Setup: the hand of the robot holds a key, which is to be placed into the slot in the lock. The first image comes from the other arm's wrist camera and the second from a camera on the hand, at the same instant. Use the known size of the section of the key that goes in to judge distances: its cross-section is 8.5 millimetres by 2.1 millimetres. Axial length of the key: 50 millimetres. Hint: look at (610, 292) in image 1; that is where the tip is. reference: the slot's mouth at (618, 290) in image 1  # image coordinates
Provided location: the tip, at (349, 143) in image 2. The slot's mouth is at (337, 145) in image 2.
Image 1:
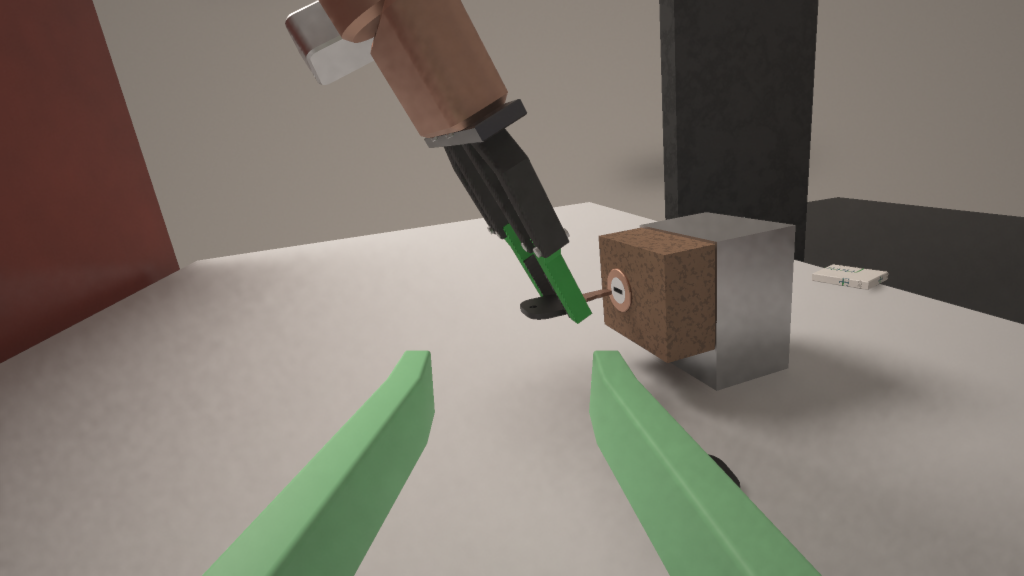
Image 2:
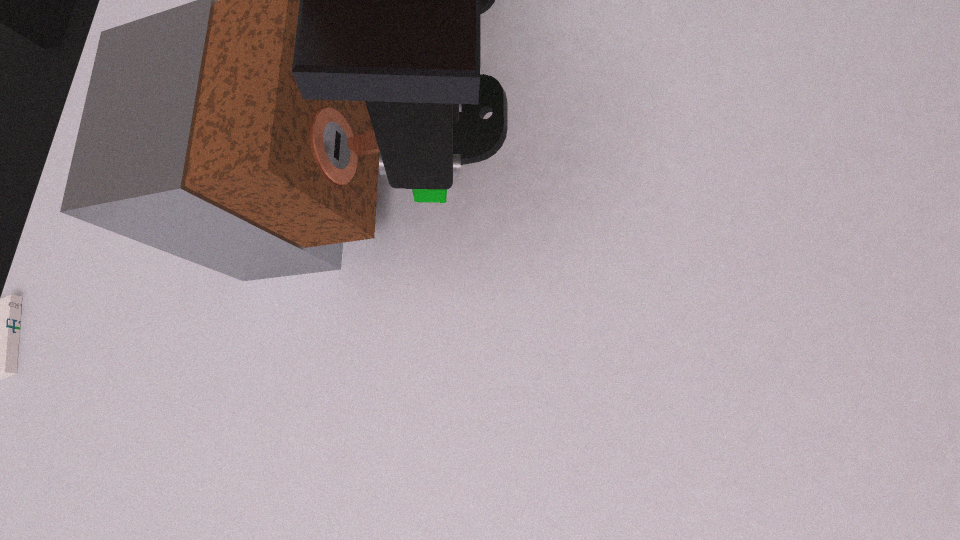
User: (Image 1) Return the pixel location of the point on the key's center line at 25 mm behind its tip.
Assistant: (568, 301)

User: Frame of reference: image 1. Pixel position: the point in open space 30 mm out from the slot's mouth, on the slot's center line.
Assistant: (567, 302)

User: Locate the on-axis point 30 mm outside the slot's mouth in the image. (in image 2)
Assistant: (425, 127)

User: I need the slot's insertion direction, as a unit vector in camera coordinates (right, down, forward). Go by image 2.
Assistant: [-0.93, 0.10, 0.35]

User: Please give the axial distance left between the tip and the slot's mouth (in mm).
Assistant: 4

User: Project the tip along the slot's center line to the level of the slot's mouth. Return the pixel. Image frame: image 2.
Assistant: (337, 146)

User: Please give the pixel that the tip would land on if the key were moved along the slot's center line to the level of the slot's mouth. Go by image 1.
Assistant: (617, 290)

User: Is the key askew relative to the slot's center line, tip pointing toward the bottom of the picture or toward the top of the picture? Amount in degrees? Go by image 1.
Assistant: 0.1° down

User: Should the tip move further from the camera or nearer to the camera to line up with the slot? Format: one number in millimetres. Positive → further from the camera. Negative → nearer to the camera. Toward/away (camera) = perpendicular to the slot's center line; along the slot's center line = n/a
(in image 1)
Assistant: 0

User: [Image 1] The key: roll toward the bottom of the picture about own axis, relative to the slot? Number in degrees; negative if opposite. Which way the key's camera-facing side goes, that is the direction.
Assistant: 0.0
